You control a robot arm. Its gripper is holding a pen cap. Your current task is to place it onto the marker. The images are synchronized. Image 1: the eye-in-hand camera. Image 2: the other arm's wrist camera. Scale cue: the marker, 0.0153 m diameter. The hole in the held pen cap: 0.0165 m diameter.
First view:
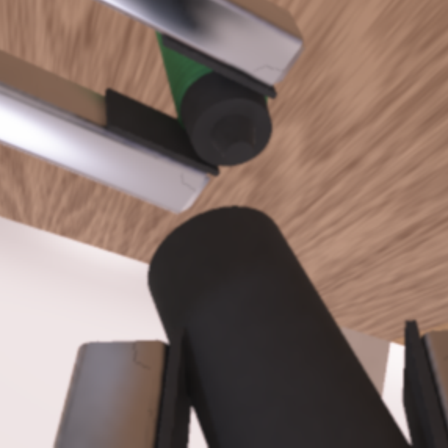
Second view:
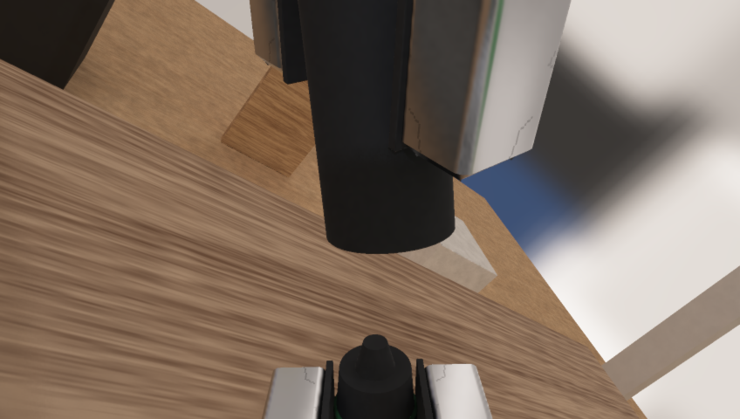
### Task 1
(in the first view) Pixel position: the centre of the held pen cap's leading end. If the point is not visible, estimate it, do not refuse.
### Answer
(215, 261)
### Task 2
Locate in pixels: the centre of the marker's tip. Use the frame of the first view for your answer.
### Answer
(239, 153)
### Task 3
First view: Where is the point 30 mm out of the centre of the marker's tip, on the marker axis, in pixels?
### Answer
(287, 289)
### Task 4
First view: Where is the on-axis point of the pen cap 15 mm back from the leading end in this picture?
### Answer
(258, 348)
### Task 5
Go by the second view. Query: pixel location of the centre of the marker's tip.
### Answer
(375, 342)
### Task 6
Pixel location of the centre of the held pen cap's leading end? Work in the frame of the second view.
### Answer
(390, 231)
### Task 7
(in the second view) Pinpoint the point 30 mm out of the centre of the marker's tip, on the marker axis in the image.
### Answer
(374, 188)
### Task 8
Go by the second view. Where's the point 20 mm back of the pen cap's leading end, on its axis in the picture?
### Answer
(378, 90)
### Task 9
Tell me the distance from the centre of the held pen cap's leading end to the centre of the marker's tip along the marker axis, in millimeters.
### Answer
27 mm
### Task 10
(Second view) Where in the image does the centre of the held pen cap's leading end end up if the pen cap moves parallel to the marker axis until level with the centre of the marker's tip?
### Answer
(388, 377)
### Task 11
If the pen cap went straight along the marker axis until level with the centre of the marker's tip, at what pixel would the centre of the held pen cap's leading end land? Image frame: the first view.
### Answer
(184, 142)
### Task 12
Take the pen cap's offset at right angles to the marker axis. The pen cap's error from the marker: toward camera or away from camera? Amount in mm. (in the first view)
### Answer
Toward camera, 5 mm.
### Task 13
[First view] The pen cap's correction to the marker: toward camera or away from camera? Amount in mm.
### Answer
Away from camera, 5 mm.
